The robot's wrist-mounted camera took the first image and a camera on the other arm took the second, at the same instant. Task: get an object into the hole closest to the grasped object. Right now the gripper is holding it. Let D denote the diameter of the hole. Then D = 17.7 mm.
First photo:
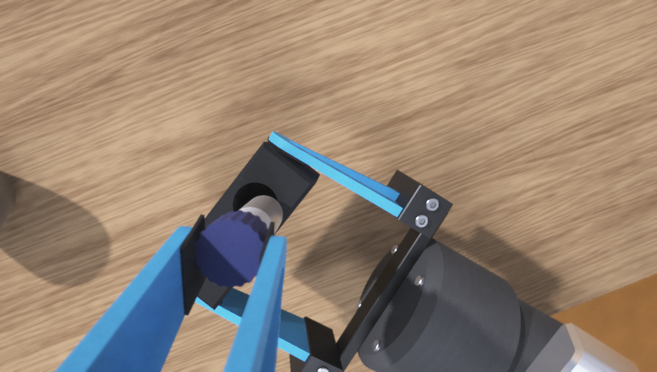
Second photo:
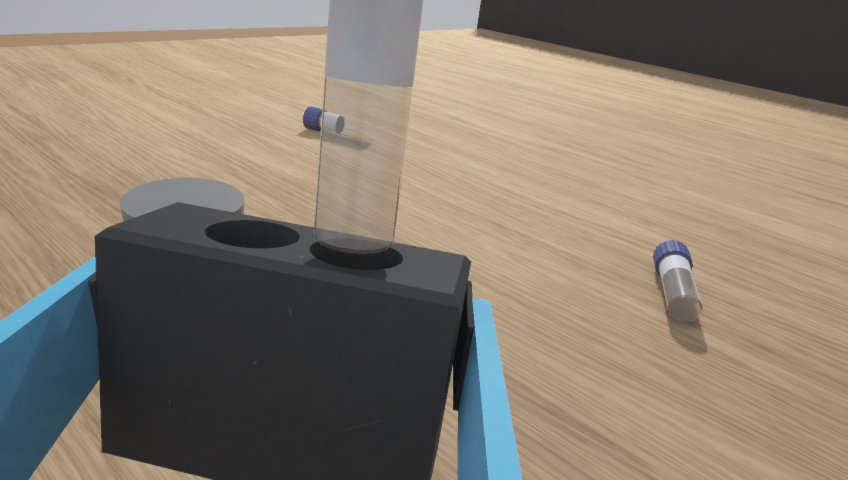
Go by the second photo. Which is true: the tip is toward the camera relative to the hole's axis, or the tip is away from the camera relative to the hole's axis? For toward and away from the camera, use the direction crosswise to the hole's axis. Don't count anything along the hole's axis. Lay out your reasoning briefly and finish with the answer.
The second photo: tip at (353, 241), hole at (356, 253)
The first photo: tip at (264, 213), hole at (255, 205)
Let g be the gap along the axis, d the offset away from the second photo's camera, and s the offset to the right in the second photo
s ≈ -0.8 mm
In the second photo it looks 2.0 mm out along the axis: 0.95 g + 0.32 d = 2.0
In the first photo it looks 4.6 mm across the axis (down is positive): -0.89 d - 0.46 s = 4.6
Solving: g = 3.7 mm, d = -4.8 mm
Answer: Toward
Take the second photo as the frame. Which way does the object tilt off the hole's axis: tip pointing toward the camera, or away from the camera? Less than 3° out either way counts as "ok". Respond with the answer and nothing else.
ok
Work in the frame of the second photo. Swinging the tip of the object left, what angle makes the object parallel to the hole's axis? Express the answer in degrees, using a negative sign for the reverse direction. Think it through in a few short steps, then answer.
Tip at (353, 241)
30 mm back along its center line: (370, 66)
If it were straight, that would be at (373, 67)
The difference has a component of 3.0 px left
At about 6.17 px/mm, that's 3.0 / 6.17 = 0.5 mm
Its tail end leans asin(0.5 / 30) = 1° that way, so its tip points right
Answer: 1
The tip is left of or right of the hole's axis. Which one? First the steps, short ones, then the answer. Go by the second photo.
Tip at (353, 241), hole at (356, 253)
Gap along the axis ≈ 3.8 mm
Pushed straight in, it lands at (351, 260)
Its miss has a component of 4.1 px left
Scale that way ≈ 5.43 px/mm
Offset = 4.1 / 5.43 = 0.8 mm
Answer: Left
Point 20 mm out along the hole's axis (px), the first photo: (244, 213)
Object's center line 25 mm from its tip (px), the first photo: (252, 227)
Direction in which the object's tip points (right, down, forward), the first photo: [0.03, -0.14, 0.99]
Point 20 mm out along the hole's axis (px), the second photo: (368, 147)
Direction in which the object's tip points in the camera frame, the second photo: [-0.12, 0.94, 0.32]
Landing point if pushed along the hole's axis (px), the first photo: (265, 212)
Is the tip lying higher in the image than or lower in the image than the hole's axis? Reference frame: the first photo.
Lower
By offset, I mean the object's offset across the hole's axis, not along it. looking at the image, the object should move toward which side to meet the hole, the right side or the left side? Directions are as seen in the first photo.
the left side
